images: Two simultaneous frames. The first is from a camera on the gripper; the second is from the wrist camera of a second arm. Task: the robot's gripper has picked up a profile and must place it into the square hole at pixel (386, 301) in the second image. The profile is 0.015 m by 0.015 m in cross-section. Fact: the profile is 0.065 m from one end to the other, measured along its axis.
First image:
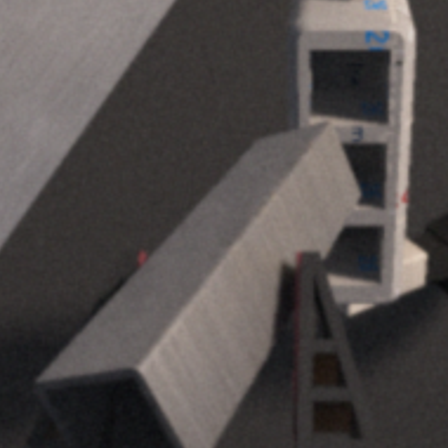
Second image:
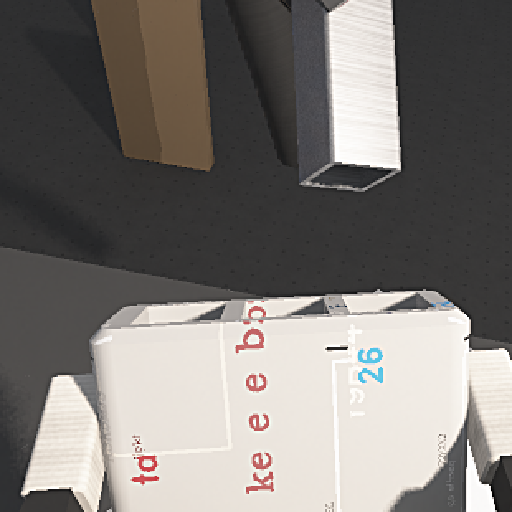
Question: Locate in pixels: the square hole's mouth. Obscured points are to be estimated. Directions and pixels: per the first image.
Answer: (349, 88)
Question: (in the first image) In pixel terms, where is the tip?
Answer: (308, 169)
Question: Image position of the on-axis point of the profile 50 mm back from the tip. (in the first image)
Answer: (178, 344)
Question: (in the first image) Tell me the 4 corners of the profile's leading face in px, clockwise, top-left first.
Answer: (253, 141), (330, 119), (362, 198), (287, 215)
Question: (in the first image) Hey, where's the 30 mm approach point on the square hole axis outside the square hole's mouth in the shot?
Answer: (353, 159)
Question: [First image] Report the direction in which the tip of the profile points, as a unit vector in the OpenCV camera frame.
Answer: [0.30, -0.49, 0.82]
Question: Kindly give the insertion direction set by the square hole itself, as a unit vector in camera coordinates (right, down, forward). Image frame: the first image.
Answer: [0.00, -0.53, 0.85]
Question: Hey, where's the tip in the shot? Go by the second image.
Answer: (349, 177)
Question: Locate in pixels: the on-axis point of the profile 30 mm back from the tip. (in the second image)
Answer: (341, 25)
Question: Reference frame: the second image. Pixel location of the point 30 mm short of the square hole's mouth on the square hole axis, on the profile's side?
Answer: (383, 136)
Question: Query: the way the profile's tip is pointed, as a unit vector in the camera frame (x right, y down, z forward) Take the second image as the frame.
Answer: [0.05, 1.00, -0.05]
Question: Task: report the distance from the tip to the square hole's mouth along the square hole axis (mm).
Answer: 23.1 mm
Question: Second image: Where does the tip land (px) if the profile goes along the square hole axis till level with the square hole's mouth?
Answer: (352, 295)
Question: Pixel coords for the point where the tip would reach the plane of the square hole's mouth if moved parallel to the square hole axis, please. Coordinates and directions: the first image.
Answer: (310, 115)
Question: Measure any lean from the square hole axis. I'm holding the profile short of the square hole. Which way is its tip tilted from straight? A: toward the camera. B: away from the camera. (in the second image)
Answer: A
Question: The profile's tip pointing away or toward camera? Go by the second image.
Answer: toward
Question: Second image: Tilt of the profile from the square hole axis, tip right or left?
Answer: right
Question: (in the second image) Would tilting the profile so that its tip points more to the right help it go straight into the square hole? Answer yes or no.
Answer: no
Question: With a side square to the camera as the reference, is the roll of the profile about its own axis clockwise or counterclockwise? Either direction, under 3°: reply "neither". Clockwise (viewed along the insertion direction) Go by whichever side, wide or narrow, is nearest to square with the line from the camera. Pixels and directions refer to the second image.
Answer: counterclockwise
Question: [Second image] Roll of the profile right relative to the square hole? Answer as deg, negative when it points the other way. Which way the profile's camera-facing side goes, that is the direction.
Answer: 23
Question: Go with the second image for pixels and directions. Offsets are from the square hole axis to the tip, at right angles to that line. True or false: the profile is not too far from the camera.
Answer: False
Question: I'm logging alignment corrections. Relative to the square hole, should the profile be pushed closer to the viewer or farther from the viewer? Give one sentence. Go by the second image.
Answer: It should be pushed closer to the viewer.
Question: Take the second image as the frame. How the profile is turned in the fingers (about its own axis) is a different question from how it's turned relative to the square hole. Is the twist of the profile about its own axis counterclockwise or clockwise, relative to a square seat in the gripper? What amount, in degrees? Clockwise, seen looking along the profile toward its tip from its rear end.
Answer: counterclockwise, 23°
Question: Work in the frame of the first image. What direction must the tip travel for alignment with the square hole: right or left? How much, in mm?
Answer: right, 7.5 mm
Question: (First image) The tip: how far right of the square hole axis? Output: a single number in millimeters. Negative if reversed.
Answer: -7.5
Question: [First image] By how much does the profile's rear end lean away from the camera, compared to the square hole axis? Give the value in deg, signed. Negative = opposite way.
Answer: -1
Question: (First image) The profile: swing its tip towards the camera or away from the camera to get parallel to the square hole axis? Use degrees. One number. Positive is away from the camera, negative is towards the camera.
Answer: -1
